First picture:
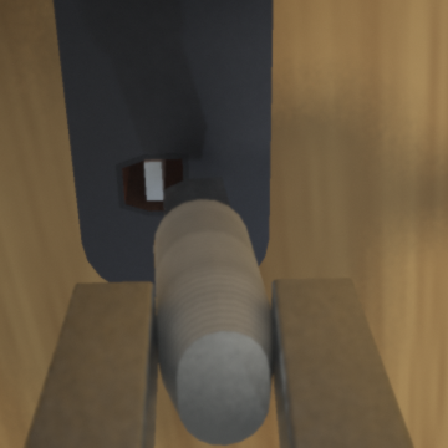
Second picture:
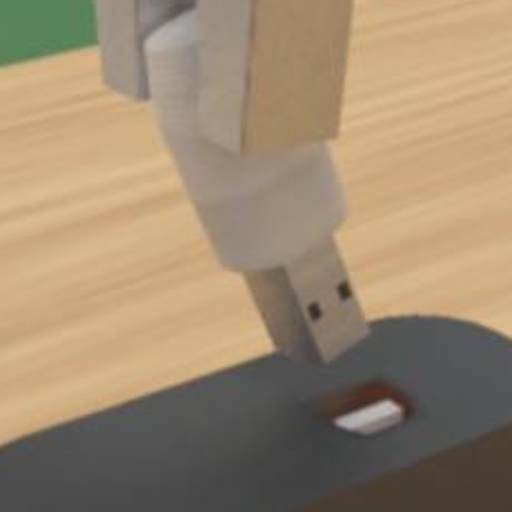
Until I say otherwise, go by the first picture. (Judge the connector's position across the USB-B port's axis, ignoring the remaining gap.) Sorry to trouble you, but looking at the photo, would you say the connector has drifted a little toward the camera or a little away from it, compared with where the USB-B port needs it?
toward
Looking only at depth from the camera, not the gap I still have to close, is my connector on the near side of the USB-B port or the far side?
It's on the near side.
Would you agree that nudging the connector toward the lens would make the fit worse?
Yes
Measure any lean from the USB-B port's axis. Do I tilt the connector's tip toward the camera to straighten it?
Yes.
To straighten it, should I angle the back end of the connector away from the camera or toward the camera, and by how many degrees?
Away from the camera, 18 degrees
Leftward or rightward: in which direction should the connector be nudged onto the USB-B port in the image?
Leftward
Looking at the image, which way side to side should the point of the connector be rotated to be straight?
Right
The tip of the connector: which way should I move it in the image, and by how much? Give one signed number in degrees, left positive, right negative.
-4°
